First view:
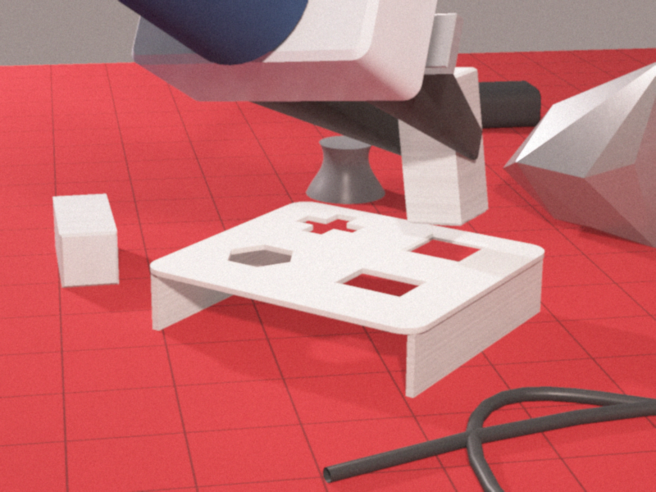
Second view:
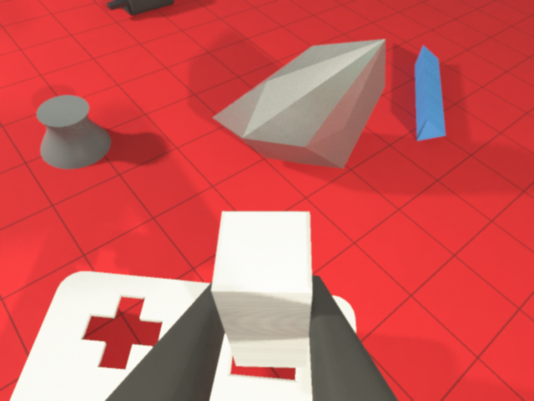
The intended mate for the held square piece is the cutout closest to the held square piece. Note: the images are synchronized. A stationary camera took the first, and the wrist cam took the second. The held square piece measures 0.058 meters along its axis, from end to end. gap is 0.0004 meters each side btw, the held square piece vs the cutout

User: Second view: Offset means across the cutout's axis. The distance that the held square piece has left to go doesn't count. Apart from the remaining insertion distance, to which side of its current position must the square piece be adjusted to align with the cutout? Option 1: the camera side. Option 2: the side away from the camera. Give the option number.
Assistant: 2

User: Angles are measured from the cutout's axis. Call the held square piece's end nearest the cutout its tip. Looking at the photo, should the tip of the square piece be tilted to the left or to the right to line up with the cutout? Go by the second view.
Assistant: To the left.

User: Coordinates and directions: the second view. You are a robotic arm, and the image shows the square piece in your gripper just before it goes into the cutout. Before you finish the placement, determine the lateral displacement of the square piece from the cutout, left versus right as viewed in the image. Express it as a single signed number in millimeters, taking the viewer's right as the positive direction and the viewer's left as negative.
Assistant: +2 mm

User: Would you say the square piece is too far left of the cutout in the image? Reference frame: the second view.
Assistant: No
